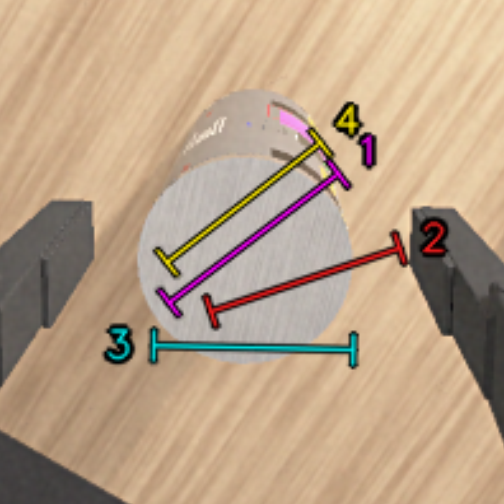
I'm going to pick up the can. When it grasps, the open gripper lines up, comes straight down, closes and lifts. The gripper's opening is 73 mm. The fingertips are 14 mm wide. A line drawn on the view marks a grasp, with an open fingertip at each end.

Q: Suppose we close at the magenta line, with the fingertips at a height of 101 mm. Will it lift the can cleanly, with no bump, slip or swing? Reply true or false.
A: true
